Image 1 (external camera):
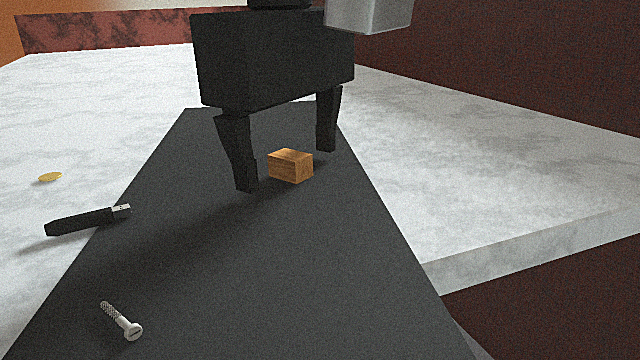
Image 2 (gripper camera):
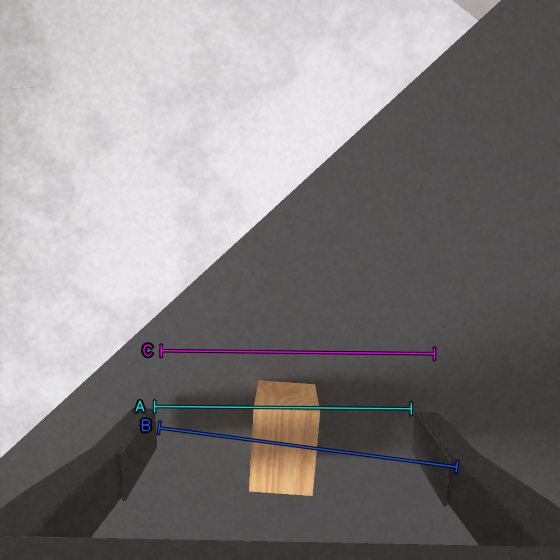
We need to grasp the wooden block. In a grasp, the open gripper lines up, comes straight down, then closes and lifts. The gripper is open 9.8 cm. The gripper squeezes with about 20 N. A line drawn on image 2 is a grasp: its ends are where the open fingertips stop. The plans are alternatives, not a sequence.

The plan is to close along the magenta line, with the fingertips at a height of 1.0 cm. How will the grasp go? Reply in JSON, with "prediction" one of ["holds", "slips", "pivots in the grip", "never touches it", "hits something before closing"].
{"prediction": "never touches it"}

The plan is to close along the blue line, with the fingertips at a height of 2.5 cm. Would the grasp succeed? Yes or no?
No
